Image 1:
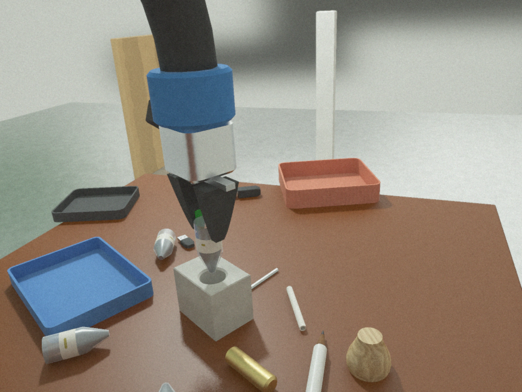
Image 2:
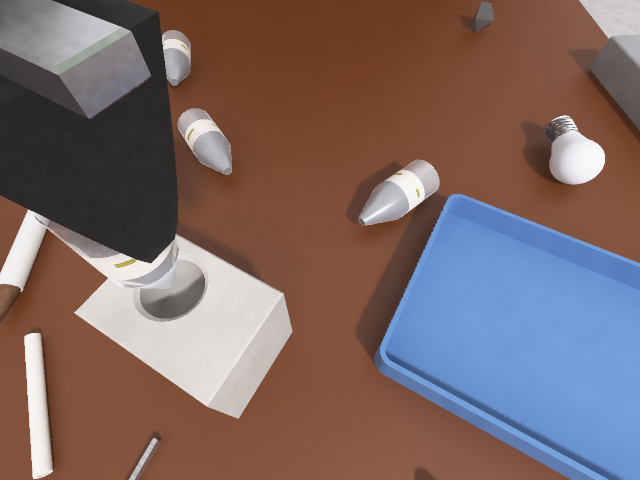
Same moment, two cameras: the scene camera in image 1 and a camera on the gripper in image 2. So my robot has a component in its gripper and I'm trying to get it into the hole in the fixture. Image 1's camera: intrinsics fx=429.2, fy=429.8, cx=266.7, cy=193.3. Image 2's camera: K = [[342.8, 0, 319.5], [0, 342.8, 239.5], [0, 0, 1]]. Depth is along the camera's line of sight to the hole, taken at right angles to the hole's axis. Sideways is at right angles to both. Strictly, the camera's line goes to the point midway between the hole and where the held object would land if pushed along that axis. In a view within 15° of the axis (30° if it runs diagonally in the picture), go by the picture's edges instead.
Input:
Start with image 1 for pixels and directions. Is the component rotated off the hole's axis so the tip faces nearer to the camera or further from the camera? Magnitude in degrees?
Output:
0 degrees
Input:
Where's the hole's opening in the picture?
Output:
(212, 275)
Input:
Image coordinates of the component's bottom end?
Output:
(212, 271)
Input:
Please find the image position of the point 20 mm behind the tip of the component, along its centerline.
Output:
(210, 253)
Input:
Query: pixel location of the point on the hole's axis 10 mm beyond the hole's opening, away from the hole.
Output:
(211, 266)
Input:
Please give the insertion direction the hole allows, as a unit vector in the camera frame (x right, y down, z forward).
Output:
[0.04, 0.92, 0.39]
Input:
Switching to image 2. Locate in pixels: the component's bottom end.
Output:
(166, 281)
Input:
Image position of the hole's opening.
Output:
(171, 285)
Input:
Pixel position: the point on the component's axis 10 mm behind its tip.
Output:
(156, 270)
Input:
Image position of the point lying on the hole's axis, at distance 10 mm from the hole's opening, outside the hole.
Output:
(161, 274)
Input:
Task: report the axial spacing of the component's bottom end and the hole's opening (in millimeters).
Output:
4.0
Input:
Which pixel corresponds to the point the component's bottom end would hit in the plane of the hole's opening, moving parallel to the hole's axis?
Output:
(170, 286)
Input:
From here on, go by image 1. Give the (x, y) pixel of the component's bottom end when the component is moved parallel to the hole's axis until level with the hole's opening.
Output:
(212, 275)
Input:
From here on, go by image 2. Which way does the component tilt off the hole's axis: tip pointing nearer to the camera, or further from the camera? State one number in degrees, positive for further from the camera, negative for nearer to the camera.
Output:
0
